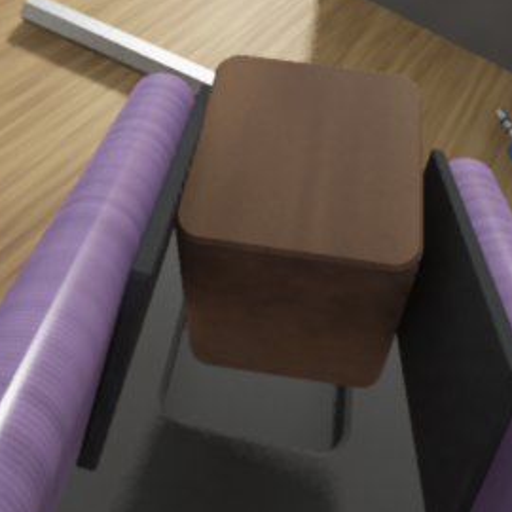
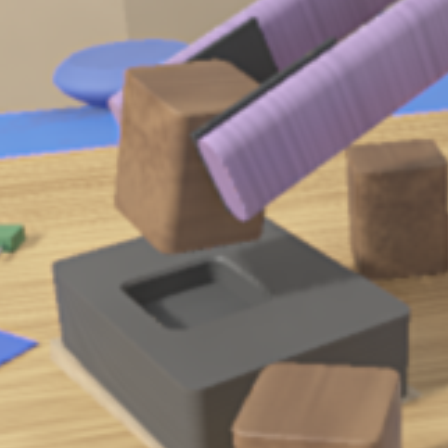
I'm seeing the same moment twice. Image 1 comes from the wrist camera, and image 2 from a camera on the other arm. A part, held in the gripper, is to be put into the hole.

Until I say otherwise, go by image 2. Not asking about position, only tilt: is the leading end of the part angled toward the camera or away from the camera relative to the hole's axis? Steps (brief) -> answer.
Leading end at [187, 221]
30 mm back along its center line: [200, 108]
If it were straight, that would be at [178, 105]
The difference has a component of 2.3 px toward the camera
At about 1.41 px/mm, that's 2.3 / 1.41 = 1.6 mm
Its rear end leans asin(1.6 / 30) = 3° that way, so its leading end points away from the camera
Answer: Away
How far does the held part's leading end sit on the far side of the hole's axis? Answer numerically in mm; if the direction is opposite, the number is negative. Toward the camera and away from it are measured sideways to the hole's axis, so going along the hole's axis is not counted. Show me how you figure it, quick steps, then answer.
Image 2: leading end at [187, 221], hole at [197, 290]
Image 1: leading end at [295, 279], hole at [265, 341]
Let g be the gap along the axis, d the offset away from image 2's camera, and s the offset to the right in image 2
s ≈ -1.1 mm
In image 2 it looks 17.5 mm out along the axis: 0.88 g + 0.47 d = 17.5
In image 1 it looks 1.6 mm across the axis (right is positive): 0.95 d - 0.32 s = 1.6
Solving: g = 19.2 mm, d = 1.3 mm
Answer: +1.3
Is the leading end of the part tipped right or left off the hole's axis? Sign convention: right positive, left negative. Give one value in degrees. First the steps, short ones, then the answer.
Leading end at [187, 221]
30 mm back along its center line: [200, 108]
If it were straight, that would be at [178, 105]
The difference has a component of 21.2 px right
At about 4.24 px/mm, that's 21.2 / 4.24 = 5.0 mm
Its rear end leans asin(5.0 / 30) = 10° that way, so its leading end points left
Answer: -10
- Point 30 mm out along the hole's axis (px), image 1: [298, 239]
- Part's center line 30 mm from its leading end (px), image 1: [306, 172]
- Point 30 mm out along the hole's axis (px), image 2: [189, 182]
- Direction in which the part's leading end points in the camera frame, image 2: [-0.15, 0.83, 0.53]
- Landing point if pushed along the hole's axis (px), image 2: [192, 288]
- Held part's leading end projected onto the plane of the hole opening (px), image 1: [275, 341]
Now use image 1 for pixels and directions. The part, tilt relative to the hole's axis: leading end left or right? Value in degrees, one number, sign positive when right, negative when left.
+6
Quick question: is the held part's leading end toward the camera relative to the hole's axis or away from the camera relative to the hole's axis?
Away
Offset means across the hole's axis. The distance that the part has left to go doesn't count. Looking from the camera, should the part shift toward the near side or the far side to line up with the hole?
Near side
